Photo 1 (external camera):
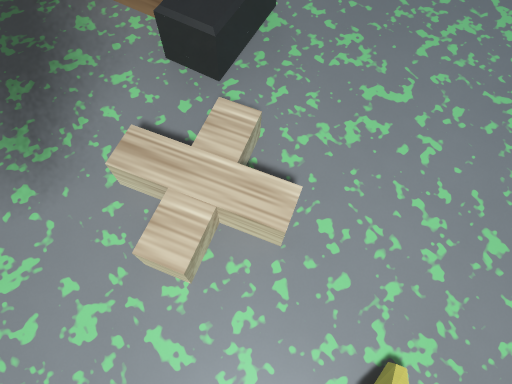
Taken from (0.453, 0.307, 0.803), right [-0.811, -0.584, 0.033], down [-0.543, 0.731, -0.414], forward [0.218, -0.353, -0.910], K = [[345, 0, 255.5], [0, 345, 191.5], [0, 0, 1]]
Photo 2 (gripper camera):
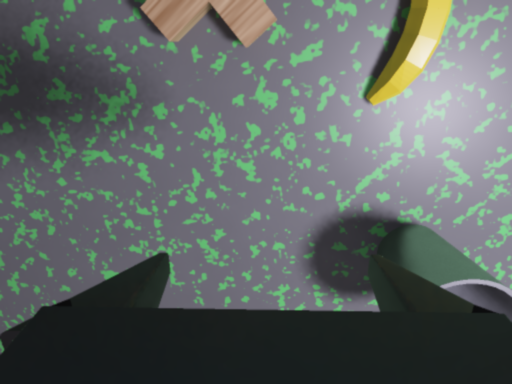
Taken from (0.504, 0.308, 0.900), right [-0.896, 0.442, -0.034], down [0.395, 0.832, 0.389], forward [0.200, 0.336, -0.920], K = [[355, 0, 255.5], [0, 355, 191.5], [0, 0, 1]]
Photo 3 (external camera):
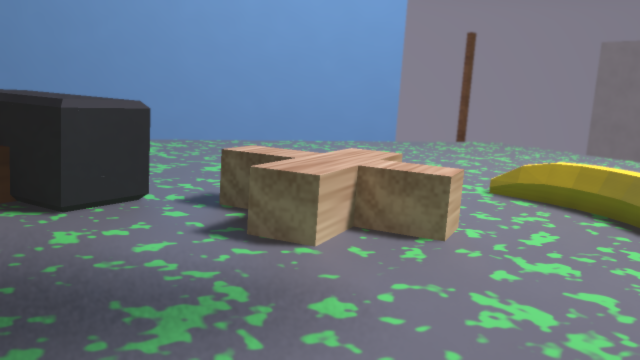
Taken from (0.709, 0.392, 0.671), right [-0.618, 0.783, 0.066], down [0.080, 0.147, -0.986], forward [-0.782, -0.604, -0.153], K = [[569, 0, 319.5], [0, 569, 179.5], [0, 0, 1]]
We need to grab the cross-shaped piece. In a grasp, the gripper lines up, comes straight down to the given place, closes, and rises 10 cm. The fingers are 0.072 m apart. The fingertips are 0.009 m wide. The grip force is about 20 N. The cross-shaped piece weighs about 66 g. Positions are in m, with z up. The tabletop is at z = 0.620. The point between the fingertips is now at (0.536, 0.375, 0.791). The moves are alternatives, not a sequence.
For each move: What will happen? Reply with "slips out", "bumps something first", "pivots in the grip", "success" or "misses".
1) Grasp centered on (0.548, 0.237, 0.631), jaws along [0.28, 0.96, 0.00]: bumps something first
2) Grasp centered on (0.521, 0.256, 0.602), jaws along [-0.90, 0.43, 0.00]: bumps something first
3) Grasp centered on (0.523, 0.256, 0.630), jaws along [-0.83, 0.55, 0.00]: success
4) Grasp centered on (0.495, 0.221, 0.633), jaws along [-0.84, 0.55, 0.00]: bumps something first
